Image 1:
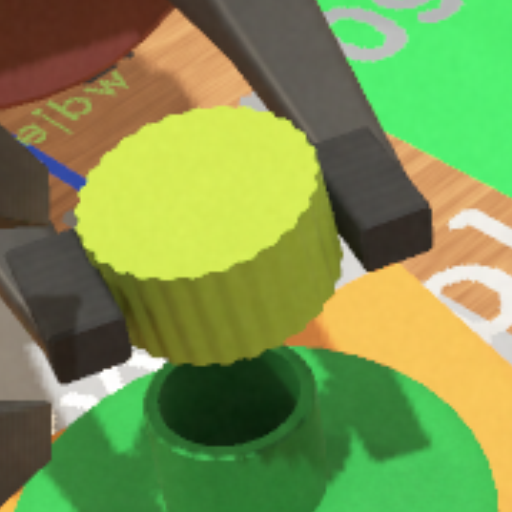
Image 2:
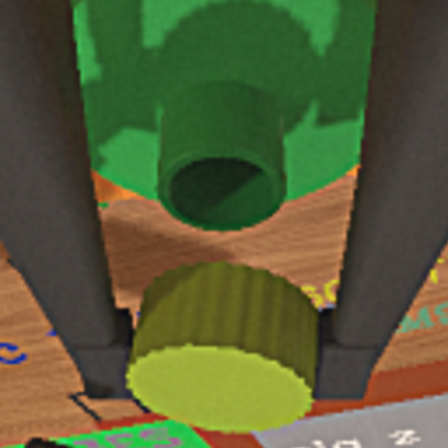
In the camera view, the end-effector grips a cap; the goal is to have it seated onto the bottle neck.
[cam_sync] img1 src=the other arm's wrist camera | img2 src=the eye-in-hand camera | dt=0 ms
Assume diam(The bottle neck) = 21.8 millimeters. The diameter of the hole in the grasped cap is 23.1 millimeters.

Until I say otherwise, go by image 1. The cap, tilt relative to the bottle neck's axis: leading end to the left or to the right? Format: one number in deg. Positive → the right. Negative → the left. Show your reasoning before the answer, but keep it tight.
Leading end at (225, 276)
10 mm back along its center line: (204, 214)
If it were straight, that would be at (214, 209)
The difference has a component of 10.3 px to the left
At about 9.01 px/mm, that's 10.3 / 9.01 = 1.1 mm
Its back end leans asin(1.1 / 10) = 6° that way, so its leading end points to the right
Answer: +6
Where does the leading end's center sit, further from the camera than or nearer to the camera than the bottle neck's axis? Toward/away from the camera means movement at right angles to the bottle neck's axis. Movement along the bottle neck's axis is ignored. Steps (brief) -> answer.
Image 1: leading end at (225, 276), bottle neck at (229, 393)
Image 2: leading end at (230, 313), bottle neck at (221, 193)
Let g be the gap along the axis, d the offset away from image 1's camera, and s the offset to the right in image 1
s ≈ 2.1 mm
In image 1 it looks 13.4 mm out along the axis: 0.71 g + 0.7 d = 13.4
In image 2 it looks 18.5 mm out along the axis: 0.76 g - 0.63 d + 0.16 s = 18.5
Solving: g = 21.6 mm, d = -2.8 mm
Answer: Nearer
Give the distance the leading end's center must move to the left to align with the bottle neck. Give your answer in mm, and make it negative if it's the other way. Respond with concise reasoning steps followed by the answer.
Leading end at (225, 276), bottle neck at (229, 393)
Gap along the axis ≈ 21.6 mm
Pushed straight on, it lands at (249, 406)
Its miss has a component of 17.3 px to the right
Scale that way ≈ 8.11 px/mm
Offset = 17.3 / 8.11 = 2.1 mm
Answer: +2.1
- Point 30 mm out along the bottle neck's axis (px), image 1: (194, 208)
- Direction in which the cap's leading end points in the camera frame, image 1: [0.19, 0.66, 0.73]
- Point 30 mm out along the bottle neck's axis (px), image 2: (221, 349)
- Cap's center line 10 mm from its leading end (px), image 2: (222, 370)
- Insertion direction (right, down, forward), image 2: [0.00, -0.87, 0.50]
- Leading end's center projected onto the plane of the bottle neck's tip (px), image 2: (229, 205)
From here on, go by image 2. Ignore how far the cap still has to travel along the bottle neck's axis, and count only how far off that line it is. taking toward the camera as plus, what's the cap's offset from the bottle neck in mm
-3.3 mm
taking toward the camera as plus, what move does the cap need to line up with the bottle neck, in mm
+3.3 mm
